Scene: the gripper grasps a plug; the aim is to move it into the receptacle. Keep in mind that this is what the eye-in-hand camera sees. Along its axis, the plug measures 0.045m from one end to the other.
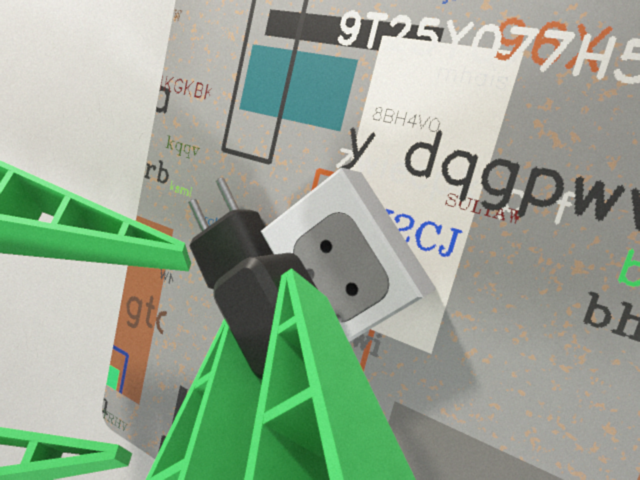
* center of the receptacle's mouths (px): (338, 267)
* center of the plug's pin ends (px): (323, 296)
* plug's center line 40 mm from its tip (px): (262, 317)
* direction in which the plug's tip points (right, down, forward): [0.44, -0.05, 0.89]
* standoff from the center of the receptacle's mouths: 9.4 mm
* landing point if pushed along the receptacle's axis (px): (333, 292)
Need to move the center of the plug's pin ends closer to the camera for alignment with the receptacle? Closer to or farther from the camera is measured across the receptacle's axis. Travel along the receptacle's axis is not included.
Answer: yes
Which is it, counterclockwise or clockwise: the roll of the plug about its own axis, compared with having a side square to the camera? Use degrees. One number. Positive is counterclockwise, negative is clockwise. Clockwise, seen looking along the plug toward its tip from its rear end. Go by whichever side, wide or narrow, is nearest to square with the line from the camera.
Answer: +13
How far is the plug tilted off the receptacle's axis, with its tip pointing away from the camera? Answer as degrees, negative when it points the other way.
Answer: 0
